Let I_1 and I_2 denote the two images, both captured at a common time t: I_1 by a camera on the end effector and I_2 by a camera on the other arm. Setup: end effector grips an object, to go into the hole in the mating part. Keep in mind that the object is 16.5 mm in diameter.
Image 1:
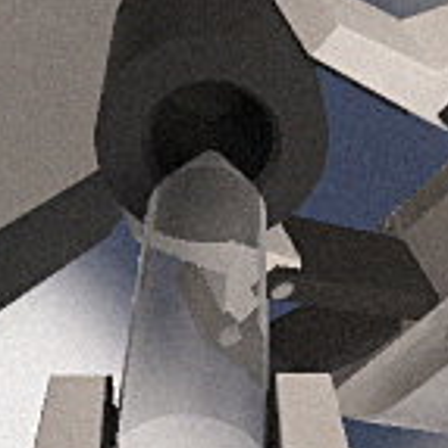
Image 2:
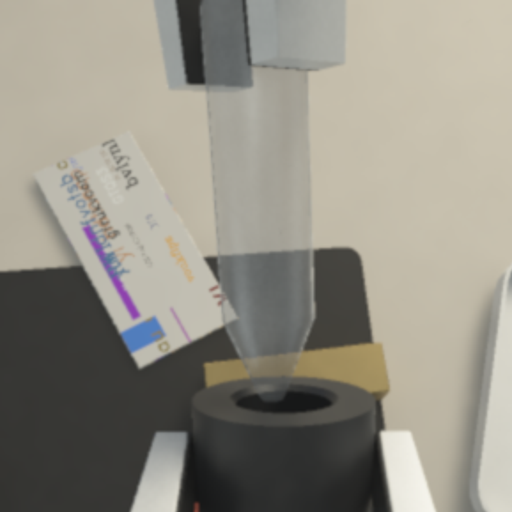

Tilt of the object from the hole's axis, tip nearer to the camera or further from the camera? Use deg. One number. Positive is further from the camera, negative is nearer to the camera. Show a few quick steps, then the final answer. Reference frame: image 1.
If it were straight, the object would be seen about 29° from end-on
It's seen about 30° from end-on
Its back end leans 30 - 29 = 1° further from the camera, so its tip points nearer to the camera
=> -1
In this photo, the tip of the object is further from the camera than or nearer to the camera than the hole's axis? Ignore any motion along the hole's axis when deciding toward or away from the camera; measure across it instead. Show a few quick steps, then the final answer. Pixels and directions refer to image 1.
Image 1: tip at (210, 163), hole at (211, 145)
Image 2: tip at (272, 398), hole at (284, 397)
Let g be the gap along the axis, d the offset away from image 1's camera, and s the offset to the right in image 1
s ≈ -0.1 mm
In image 1 it looks 2.6 mm out along the axis: 0.47 g + 0.88 d = 2.6
In image 2 it looks -0.2 mm out along the axis: 0.96 g - 0.17 d - 0.21 s = -0.2
Solving: g = 0.3 mm, d = 2.8 mm
=> Further
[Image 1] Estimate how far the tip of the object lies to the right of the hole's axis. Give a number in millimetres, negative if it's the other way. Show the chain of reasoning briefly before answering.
Tip at (210, 163), hole at (211, 145)
Gap along the axis ≈ 0.2 mm
Pushed straight in, it lands at (210, 162)
Its miss has a component of 0.8 px to the left
Scale that way ≈ 6.73 px/mm
Offset = 0.8 / 6.73 = 0.1 mm
=> -0.1
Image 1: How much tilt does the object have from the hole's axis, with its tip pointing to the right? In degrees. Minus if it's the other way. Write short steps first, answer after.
Tip at (210, 163)
50 mm back along its center line: (194, 388)
If it were straight, that would be at (211, 382)
The difference has a component of 17.8 px to the left
At about 8.92 px/mm, that's 17.8 / 8.92 = 2.0 mm
Its back end leans asin(2.0 / 50) = 2° that way, so its tip points to the right
=> 2
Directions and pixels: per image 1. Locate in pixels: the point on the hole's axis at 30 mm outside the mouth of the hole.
(212, 260)
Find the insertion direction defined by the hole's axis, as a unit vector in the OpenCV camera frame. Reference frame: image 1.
[0.00, -0.64, 0.77]
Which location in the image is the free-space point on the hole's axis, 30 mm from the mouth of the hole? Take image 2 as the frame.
(284, 231)
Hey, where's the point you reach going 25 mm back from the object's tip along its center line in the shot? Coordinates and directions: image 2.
(265, 260)
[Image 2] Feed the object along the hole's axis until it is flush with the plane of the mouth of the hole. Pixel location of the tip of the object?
(272, 399)
